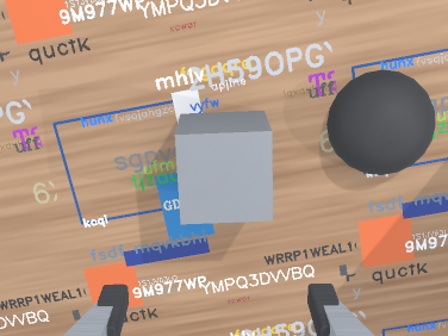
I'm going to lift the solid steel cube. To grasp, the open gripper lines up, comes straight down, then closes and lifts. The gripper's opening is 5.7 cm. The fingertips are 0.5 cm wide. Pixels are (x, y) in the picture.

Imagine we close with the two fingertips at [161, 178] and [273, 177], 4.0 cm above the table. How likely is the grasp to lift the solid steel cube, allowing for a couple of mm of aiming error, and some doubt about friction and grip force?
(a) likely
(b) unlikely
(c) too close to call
c
